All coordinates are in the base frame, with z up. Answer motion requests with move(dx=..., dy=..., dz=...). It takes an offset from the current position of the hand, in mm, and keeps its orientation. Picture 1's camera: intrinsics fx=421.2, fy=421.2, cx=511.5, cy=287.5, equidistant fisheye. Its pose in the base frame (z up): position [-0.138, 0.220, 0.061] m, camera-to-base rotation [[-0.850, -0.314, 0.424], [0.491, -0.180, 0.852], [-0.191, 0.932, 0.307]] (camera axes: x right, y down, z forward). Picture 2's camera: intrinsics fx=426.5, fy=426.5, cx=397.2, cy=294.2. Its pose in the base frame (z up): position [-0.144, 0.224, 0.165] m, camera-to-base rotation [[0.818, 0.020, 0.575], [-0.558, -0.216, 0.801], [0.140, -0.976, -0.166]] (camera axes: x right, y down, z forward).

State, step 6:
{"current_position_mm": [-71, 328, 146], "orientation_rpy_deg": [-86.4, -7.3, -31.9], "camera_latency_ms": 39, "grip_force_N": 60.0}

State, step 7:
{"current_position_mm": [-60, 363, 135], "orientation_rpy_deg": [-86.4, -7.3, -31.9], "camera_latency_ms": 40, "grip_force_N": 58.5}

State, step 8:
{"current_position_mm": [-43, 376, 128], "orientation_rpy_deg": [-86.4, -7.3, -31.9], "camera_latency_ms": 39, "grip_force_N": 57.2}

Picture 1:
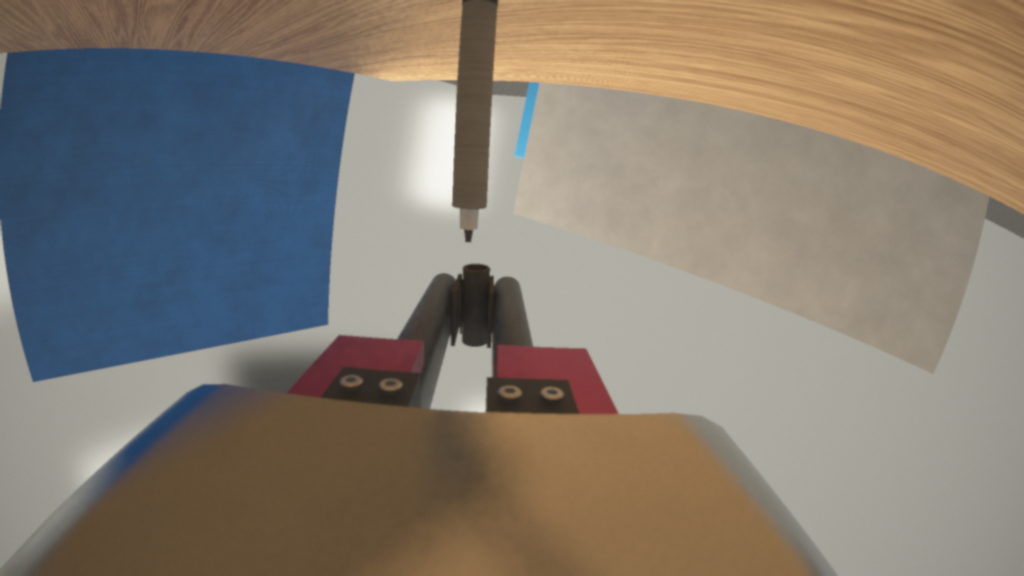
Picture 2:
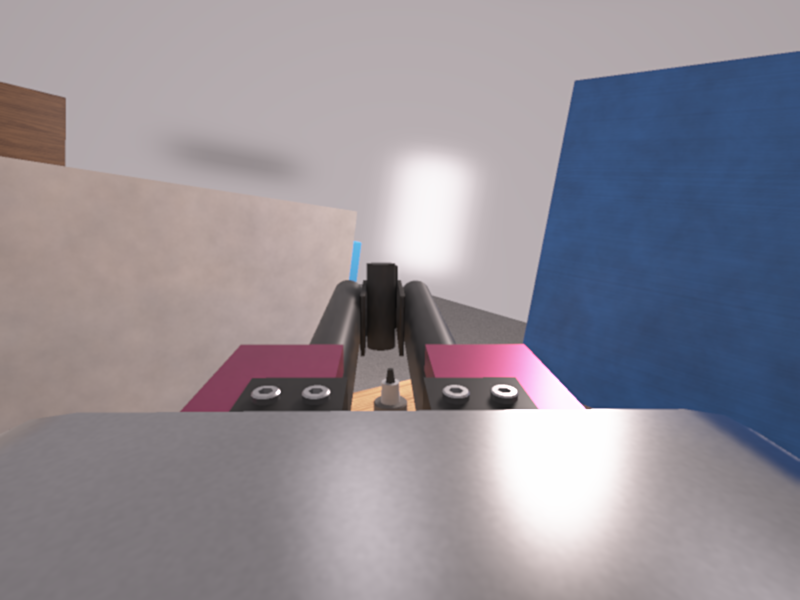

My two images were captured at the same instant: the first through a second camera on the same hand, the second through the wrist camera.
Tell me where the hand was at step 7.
[-60, 363, 135]
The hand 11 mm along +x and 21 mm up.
move(dx=11, dy=0, dz=21)
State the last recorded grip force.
57.2 N
